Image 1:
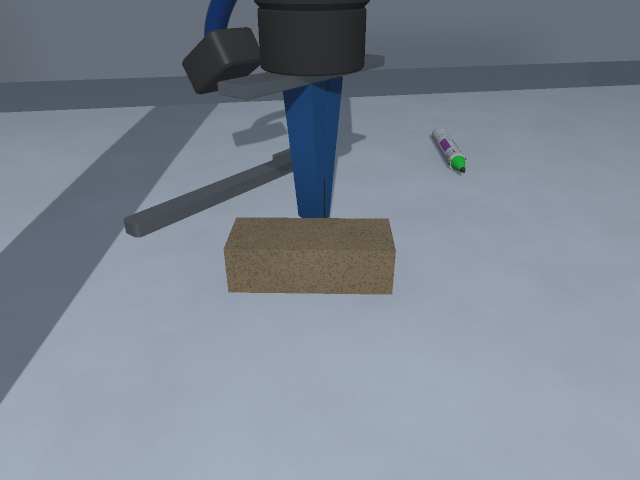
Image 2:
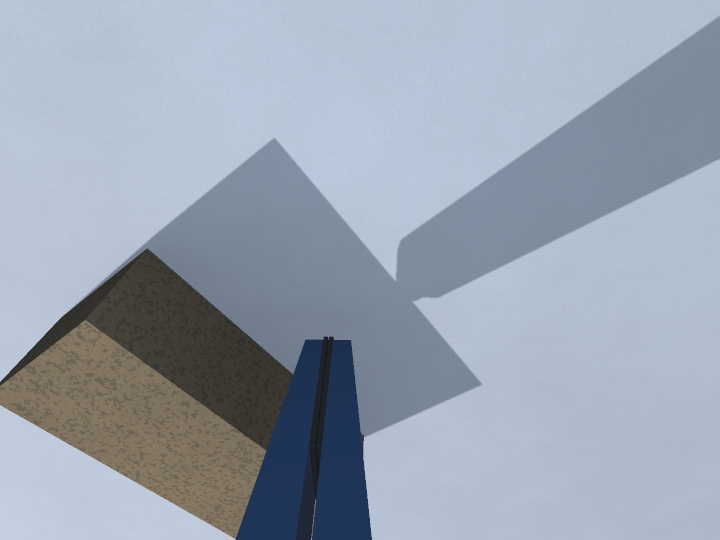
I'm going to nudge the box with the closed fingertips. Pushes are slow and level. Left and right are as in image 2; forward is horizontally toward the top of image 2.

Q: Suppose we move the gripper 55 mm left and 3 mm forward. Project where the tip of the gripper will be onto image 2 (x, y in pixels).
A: (94, 349)

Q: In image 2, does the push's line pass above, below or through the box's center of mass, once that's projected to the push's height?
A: Above it

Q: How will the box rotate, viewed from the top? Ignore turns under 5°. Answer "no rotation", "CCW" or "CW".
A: CCW

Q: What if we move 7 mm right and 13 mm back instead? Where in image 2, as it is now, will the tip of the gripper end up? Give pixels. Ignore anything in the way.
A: (358, 399)

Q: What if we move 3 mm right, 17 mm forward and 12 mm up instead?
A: (336, 343)

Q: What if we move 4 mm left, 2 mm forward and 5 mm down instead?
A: (315, 342)
